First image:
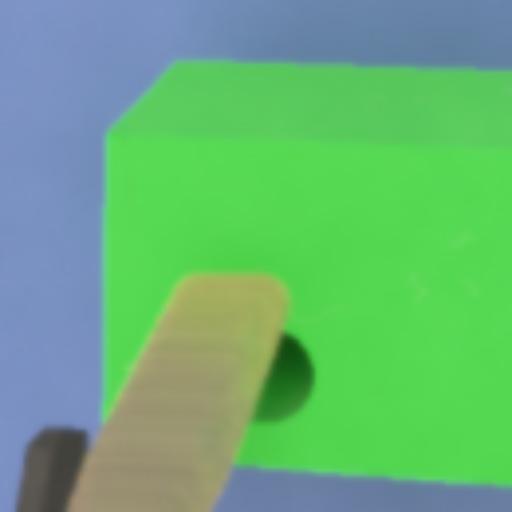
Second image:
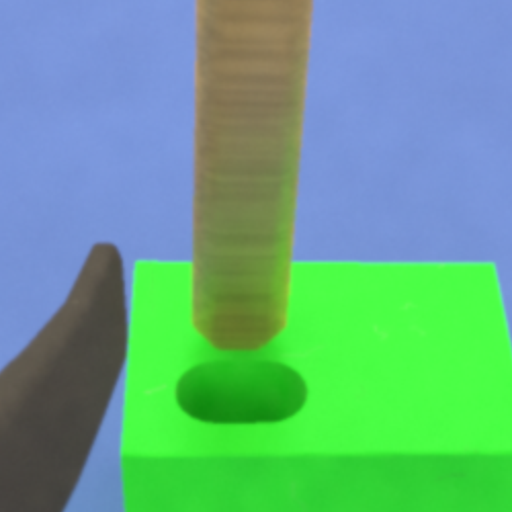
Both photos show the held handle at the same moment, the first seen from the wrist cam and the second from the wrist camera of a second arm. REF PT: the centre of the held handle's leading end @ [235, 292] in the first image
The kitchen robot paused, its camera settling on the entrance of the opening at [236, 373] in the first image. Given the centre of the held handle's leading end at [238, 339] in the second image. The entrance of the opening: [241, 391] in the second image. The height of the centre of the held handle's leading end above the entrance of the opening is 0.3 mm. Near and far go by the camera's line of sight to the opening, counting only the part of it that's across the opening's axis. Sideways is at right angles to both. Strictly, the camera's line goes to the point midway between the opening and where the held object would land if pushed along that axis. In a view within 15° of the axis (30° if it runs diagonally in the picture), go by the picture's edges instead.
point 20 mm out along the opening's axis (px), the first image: [206, 431]
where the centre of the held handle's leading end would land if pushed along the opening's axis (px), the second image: [238, 341]
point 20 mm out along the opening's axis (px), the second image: [243, 281]
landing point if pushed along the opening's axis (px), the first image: [235, 291]
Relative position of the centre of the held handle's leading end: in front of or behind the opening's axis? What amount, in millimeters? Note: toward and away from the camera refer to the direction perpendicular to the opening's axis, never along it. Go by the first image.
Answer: in front, 8.4 mm
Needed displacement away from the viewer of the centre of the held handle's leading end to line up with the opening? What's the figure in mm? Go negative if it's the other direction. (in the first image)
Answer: 8.4
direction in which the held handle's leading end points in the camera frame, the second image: [-0.09, 0.72, 0.69]
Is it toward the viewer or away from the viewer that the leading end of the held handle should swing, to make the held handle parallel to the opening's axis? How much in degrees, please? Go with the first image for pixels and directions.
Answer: 0 degrees
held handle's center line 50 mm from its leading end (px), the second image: [253, 36]
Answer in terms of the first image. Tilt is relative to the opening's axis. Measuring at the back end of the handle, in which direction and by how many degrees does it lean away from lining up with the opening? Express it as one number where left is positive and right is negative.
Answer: -2°
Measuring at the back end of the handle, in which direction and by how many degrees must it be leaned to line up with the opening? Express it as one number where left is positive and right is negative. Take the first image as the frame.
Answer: +2°
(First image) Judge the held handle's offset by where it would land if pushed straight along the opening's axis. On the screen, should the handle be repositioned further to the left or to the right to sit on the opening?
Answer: It should be repositioned further to the right.
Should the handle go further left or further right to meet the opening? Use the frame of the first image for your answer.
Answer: right
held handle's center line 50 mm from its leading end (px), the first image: [163, 452]
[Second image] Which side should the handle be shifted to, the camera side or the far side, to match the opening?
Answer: The camera side, 9.5 mm.
